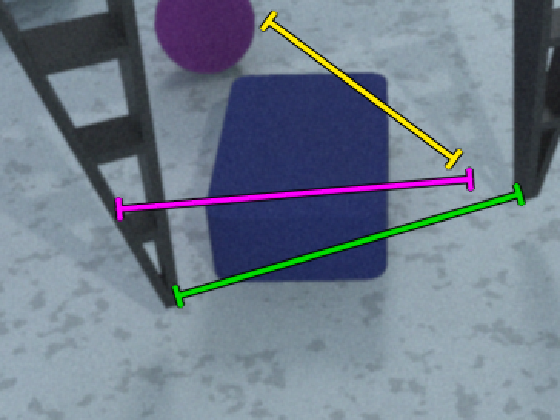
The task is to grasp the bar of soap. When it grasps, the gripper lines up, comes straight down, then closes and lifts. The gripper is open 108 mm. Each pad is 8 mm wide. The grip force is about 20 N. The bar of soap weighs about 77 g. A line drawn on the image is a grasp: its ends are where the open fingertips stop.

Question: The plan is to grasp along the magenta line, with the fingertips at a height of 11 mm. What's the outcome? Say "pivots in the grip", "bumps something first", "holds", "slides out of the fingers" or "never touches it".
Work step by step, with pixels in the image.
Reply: Open fingertips: [119, 209] and [469, 179]
Way in: clear.
The fingers overlap it by 13 mm from their tips.
Width at the pads: 52 mm
Once gripped, the pads press on it about 5° from head-on.
Weight: about 77 g
Center of mass: [305, 170], 11 mm horizontally from the middle of where it's gripped
The pads can hold that.
Answer: holds
